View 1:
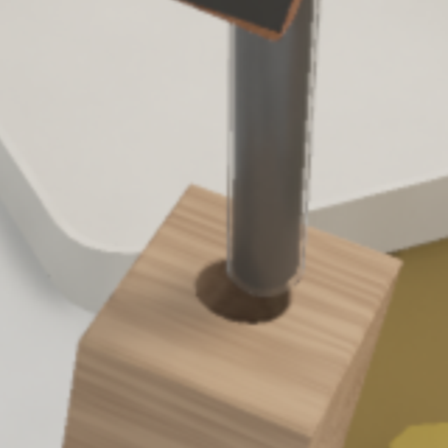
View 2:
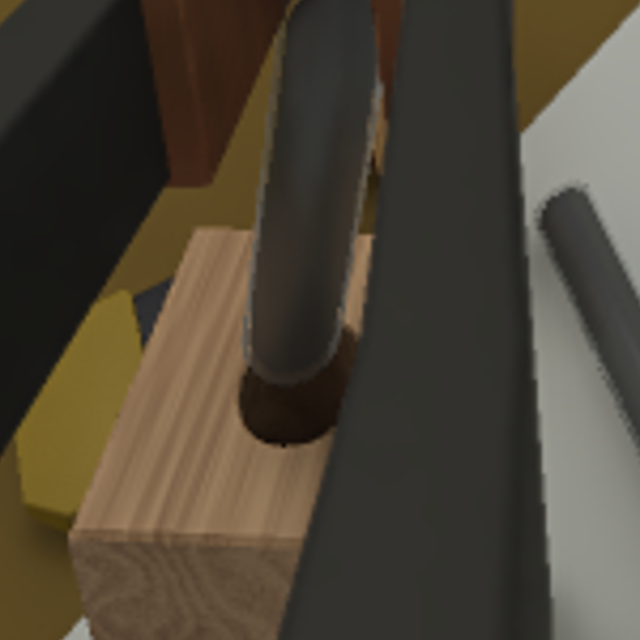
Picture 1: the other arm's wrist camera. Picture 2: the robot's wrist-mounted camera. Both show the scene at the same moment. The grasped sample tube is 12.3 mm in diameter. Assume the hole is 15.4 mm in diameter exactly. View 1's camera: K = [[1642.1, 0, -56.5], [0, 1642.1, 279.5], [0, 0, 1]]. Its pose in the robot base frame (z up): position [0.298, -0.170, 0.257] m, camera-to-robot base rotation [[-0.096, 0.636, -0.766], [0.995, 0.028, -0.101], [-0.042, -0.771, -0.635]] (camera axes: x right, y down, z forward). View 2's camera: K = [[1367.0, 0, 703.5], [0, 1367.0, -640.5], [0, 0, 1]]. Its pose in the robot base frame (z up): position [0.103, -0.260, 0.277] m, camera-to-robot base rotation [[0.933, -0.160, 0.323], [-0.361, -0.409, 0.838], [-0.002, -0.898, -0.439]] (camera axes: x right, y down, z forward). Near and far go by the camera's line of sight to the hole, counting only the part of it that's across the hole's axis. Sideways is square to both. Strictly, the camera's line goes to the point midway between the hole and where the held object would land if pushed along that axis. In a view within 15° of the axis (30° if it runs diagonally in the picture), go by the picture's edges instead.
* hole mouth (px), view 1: (243, 289)
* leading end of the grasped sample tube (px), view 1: (265, 269)
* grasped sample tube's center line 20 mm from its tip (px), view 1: (268, 186)
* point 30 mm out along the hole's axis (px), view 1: (278, 142)
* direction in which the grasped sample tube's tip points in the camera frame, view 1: [0.13, 0.63, 0.77]
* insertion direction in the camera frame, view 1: [-0.05, 0.74, 0.67]
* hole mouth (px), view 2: (302, 379)
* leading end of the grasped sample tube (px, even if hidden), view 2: (291, 336)
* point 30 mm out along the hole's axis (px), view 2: (277, 207)
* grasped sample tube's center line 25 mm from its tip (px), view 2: (308, 216)
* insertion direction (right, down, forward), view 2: [0.00, 0.94, 0.34]
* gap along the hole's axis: 4 mm
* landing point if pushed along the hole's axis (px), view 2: (294, 359)
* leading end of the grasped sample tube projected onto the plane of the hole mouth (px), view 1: (260, 288)
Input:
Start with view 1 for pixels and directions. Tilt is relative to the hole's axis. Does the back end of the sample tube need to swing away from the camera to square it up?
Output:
Yes
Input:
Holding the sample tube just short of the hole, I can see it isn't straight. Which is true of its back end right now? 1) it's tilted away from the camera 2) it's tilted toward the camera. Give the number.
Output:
2
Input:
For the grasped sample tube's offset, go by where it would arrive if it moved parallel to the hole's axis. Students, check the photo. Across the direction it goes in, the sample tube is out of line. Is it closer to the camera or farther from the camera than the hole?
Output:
Farther
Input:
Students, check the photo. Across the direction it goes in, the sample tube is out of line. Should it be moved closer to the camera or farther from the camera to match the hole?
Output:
Closer
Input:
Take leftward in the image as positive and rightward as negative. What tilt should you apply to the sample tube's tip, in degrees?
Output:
7.5°
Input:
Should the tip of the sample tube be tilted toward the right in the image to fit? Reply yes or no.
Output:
no
